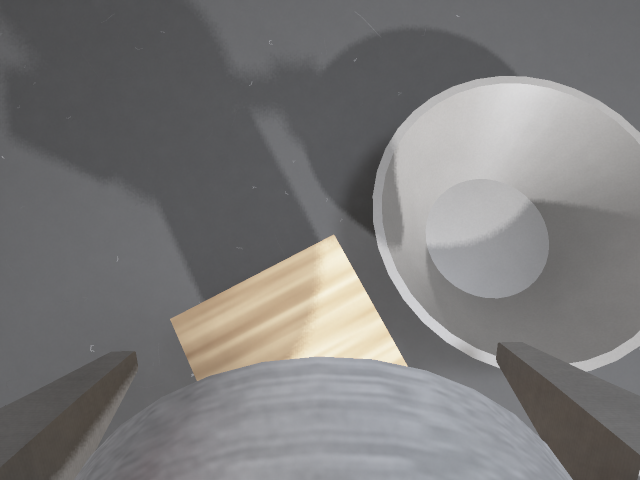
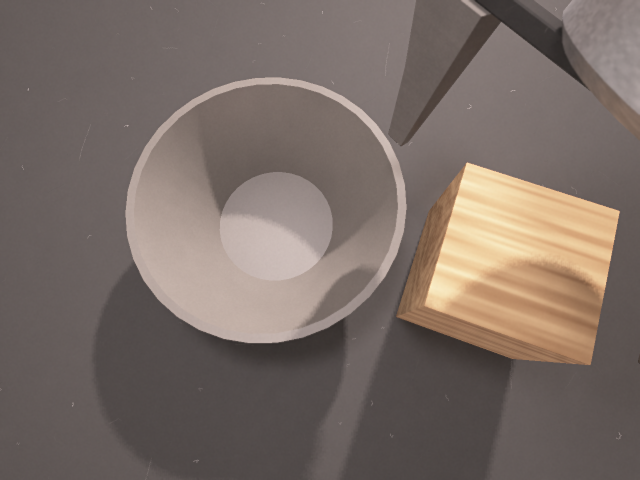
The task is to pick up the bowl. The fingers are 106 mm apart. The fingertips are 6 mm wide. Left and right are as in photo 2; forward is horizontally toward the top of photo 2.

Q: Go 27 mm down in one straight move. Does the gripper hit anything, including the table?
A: Yes
